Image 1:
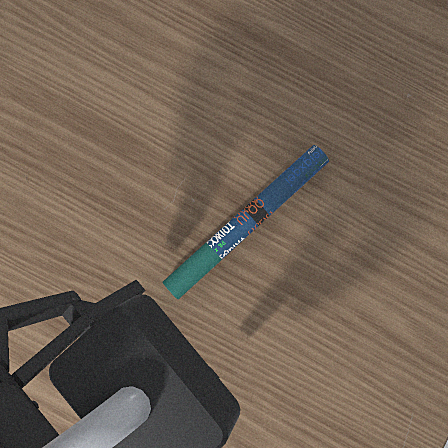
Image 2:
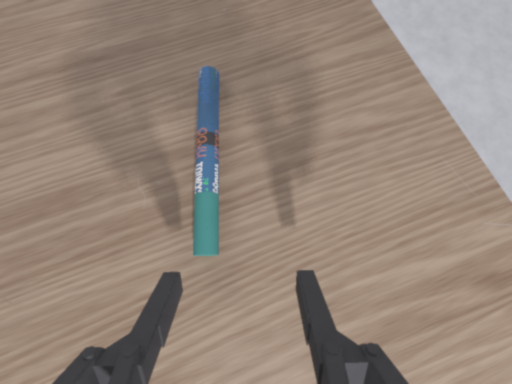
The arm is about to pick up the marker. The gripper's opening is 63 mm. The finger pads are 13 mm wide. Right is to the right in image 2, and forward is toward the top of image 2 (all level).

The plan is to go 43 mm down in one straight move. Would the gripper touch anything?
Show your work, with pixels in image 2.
Path of the gripper's tip: (238, 280) to (242, 279)
Height above the table: 26 mm to -17 mm
After 22 mm, a finger hits the table at (293, 287).
Answer: Yes.
